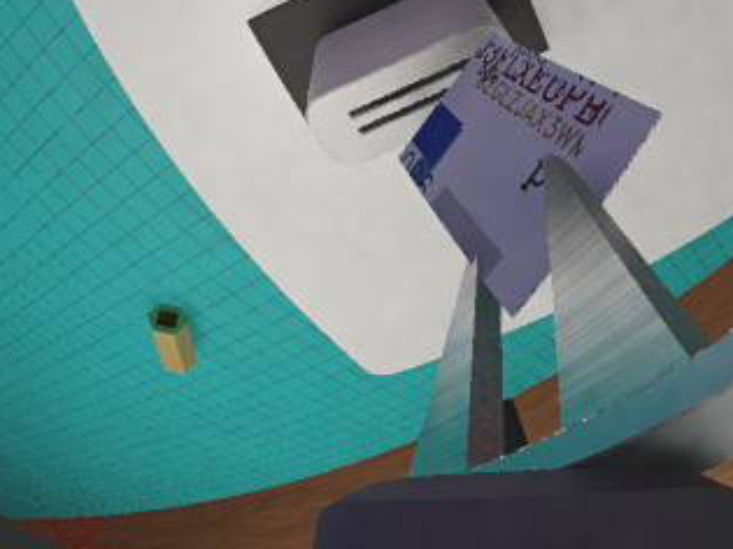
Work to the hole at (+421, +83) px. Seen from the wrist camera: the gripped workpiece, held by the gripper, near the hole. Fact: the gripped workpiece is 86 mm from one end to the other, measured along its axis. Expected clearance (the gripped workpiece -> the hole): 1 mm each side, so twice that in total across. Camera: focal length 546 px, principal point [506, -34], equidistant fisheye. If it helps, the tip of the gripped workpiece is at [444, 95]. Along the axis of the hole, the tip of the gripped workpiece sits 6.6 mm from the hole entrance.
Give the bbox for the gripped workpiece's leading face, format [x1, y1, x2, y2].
[399, 34, 490, 155]
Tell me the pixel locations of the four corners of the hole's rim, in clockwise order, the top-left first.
[348, 112], [493, 46], [496, 53], [352, 119]
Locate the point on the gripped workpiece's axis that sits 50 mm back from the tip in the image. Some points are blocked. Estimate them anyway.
[511, 154]
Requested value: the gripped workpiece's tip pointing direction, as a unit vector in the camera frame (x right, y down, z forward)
[-0.44, -0.10, 0.89]
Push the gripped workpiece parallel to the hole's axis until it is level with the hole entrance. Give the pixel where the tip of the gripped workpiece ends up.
[441, 86]
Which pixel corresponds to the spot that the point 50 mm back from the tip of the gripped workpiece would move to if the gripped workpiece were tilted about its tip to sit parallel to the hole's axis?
[474, 184]
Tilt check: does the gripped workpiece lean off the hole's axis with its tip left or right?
left
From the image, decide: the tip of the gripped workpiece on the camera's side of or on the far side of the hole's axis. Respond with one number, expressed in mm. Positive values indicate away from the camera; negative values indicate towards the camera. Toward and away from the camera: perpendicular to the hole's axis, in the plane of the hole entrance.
3.2
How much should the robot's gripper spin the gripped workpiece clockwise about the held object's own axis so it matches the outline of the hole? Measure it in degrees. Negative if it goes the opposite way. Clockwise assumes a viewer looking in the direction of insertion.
25
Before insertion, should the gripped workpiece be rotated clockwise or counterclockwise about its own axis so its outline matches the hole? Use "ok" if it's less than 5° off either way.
clockwise
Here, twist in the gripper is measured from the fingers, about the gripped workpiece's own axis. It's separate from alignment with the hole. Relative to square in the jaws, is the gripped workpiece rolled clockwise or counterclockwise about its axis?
clockwise
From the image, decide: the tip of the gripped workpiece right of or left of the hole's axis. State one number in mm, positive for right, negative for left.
6.4
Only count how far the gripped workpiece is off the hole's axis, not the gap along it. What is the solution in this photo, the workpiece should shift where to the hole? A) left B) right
A
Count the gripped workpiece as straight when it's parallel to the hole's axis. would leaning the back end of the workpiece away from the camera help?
yes
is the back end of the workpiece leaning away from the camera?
no
